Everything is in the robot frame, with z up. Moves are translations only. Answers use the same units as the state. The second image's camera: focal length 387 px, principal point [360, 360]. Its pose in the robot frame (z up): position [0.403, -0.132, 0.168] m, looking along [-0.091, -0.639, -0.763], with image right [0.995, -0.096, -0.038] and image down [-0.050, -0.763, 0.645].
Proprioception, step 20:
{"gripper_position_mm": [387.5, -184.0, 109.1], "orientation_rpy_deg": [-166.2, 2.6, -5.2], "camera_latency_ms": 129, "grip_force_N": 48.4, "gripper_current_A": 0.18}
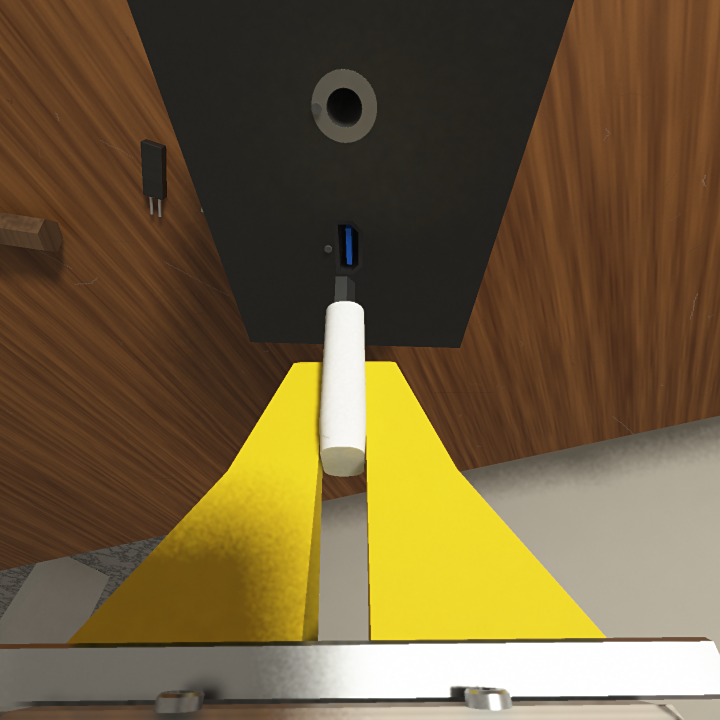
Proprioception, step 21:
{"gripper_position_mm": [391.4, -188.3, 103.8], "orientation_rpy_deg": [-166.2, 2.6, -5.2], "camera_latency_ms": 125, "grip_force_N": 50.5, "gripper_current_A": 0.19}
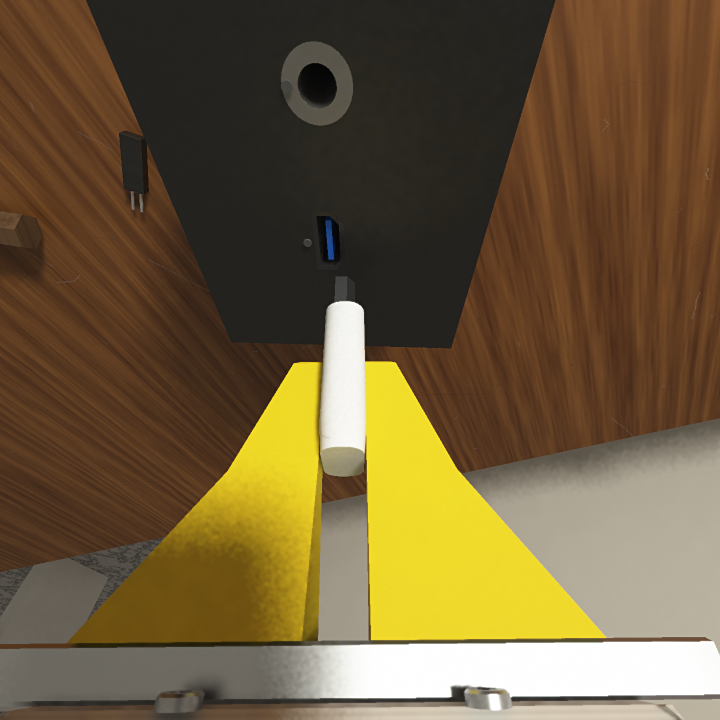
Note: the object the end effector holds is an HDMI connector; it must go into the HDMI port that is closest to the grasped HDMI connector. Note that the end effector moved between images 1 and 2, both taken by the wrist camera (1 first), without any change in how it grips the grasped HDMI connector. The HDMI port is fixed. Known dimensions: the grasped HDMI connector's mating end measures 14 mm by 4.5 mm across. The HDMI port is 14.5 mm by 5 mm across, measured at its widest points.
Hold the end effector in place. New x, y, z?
[391.4, -188.3, 103.8]
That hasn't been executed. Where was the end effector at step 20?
[387.5, -184.0, 109.1]
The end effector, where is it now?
[391.4, -188.3, 103.8]
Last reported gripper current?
0.19 A
